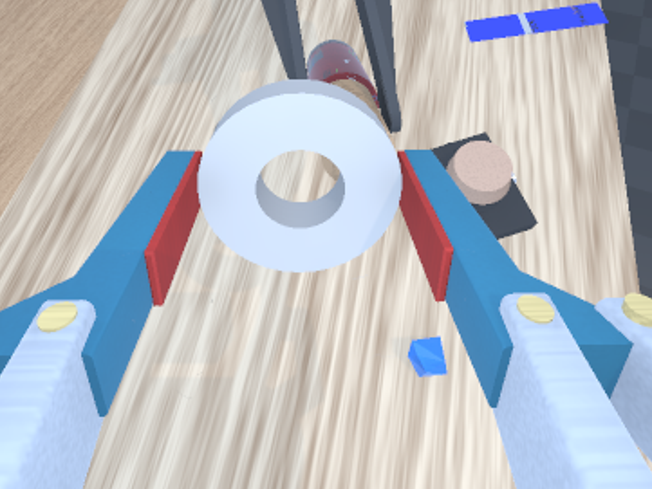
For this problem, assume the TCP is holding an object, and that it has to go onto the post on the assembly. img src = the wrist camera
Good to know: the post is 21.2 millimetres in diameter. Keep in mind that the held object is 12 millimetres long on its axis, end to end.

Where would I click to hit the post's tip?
[358, 154]
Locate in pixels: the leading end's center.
[300, 167]
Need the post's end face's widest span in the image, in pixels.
75 px
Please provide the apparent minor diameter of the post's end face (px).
67 px
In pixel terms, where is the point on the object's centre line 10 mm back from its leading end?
[300, 186]
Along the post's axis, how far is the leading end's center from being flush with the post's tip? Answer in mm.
5.2 mm
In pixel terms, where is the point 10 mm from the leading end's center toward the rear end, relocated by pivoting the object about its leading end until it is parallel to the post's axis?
[300, 186]
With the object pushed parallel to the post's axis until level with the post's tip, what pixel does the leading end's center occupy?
[300, 159]
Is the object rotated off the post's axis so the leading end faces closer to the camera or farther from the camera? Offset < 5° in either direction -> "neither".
neither
